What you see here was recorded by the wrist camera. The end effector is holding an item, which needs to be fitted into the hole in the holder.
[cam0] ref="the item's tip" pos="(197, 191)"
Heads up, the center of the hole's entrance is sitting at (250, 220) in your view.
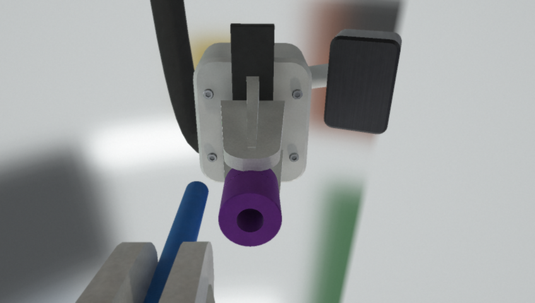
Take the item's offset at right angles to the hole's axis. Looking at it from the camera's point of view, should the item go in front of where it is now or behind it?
behind
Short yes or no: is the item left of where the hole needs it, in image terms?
Yes
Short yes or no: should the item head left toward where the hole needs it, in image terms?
No
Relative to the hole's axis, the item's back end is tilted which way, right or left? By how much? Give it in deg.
0°
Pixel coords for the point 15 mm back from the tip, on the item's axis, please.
(188, 218)
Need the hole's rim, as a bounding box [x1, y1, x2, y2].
[236, 208, 263, 232]
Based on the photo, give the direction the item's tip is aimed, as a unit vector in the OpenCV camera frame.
[-0.03, -0.37, 0.93]
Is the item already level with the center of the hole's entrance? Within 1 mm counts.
no
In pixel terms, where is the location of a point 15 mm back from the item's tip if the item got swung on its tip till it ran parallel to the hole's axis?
(188, 218)
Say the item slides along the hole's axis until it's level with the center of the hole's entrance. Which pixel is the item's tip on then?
(198, 186)
